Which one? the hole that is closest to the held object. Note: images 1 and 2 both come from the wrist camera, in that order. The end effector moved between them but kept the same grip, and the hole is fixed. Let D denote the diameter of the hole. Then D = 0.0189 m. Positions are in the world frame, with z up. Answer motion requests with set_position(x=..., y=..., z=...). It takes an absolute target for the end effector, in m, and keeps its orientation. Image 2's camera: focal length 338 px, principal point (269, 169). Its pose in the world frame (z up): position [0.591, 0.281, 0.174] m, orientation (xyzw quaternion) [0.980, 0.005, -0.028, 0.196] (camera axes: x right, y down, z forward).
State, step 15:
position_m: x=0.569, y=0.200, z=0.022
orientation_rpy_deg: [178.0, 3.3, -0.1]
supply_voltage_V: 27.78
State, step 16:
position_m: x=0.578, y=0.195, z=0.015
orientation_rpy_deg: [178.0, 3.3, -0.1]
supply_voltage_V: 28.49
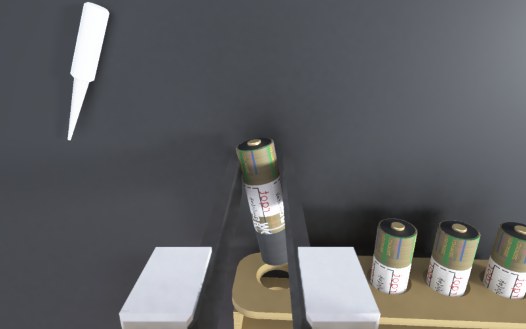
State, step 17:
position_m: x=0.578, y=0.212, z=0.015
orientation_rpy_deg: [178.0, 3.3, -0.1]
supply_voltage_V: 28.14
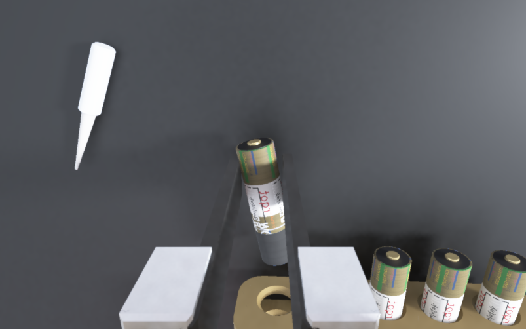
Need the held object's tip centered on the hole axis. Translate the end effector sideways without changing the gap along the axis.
set_position(x=0.578, y=0.212, z=0.022)
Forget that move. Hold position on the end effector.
set_position(x=0.578, y=0.212, z=0.015)
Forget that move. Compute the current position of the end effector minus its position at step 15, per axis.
x=0.009, y=0.012, z=-0.007
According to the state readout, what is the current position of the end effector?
x=0.578, y=0.212, z=0.015
